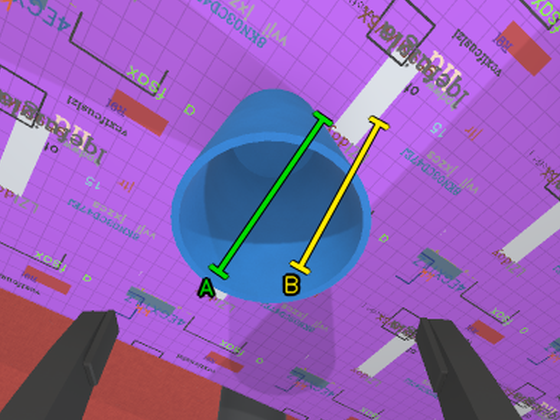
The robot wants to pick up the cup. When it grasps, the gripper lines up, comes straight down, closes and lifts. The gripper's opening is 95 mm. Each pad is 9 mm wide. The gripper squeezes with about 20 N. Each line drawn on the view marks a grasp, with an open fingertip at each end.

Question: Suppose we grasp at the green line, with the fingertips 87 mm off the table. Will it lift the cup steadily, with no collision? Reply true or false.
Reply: true
